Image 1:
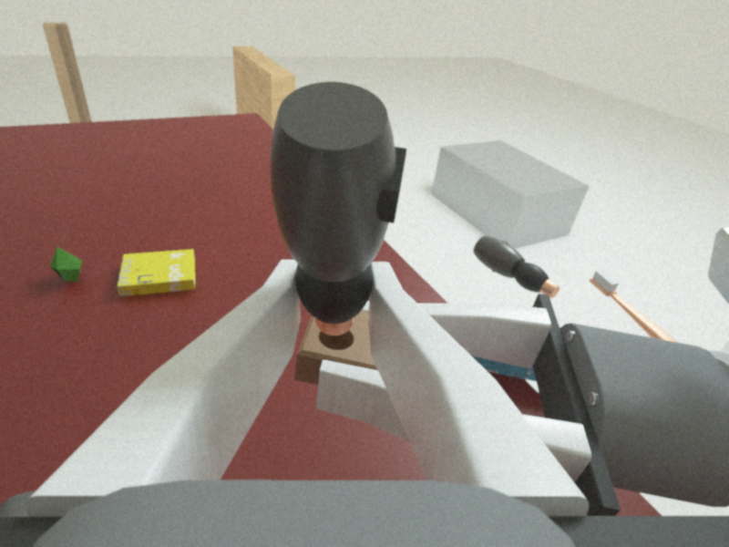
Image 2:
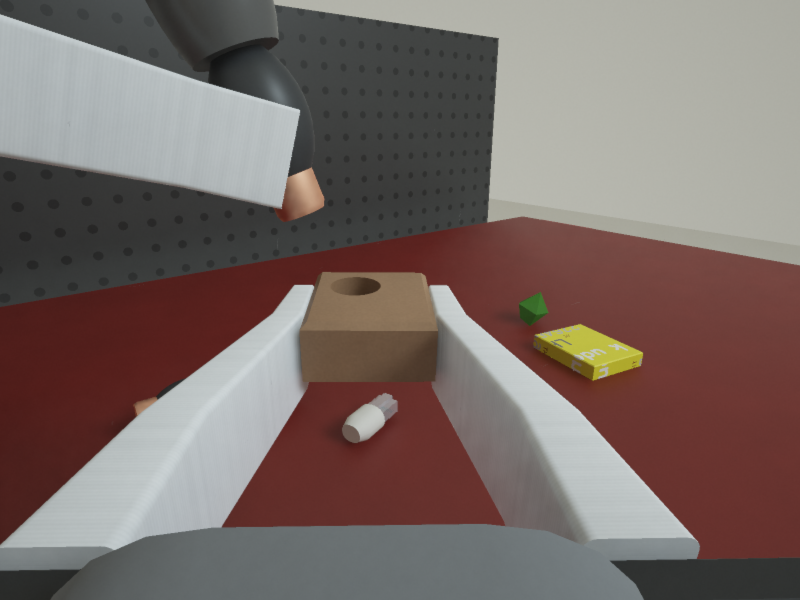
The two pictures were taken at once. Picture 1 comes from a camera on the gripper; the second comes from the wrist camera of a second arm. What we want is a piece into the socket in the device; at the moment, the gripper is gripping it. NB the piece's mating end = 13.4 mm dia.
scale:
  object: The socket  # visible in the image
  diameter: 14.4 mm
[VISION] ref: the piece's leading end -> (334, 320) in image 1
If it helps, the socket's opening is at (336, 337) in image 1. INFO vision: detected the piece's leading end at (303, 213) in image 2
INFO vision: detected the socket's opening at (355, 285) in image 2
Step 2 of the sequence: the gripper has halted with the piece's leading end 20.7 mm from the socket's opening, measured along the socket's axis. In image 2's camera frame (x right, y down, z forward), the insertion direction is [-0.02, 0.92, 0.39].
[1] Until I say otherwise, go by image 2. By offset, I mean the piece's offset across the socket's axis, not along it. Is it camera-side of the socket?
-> No.
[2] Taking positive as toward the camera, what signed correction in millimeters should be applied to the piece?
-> +2 mm
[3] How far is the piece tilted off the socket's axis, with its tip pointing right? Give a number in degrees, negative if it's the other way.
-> +20
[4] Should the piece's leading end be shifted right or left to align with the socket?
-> Right
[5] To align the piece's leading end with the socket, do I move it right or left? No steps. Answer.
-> Right
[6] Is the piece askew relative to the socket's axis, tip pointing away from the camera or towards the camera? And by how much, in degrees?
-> Towards, 5°
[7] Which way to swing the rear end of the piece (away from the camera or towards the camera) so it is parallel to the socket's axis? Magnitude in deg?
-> Towards, 5°
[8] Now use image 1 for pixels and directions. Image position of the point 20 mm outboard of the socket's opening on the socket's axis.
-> (342, 298)
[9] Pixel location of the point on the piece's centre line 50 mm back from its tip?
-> (334, 227)
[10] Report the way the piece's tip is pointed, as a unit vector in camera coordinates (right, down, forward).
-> [-0.05, 0.57, 0.82]
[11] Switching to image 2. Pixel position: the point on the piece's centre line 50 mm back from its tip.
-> (219, 14)
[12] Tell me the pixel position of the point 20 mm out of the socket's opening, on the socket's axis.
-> (354, 216)
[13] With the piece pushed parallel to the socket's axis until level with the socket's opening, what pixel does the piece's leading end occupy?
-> (307, 284)
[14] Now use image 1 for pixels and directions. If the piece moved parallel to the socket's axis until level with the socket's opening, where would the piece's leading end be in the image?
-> (327, 361)
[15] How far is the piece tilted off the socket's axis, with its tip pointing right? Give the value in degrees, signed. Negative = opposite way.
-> +5
